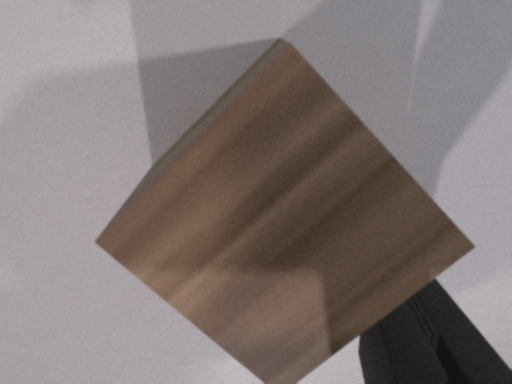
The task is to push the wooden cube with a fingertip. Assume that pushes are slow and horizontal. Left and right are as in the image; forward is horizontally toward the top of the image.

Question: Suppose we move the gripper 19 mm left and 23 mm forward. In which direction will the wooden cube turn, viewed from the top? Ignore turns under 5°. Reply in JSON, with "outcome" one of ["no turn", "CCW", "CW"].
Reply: {"outcome": "no turn"}
